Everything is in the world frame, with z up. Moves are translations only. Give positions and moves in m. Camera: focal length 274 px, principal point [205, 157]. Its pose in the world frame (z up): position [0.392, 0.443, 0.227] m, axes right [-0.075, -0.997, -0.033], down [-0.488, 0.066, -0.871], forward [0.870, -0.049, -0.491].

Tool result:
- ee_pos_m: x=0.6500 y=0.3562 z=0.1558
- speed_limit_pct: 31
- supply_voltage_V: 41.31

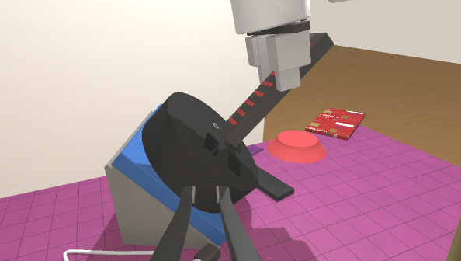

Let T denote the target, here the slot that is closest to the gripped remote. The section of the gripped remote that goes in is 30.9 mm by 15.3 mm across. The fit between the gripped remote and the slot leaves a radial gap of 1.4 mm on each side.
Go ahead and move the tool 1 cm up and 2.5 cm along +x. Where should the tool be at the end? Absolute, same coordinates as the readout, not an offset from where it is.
x=0.6750 y=0.3562 z=0.1658
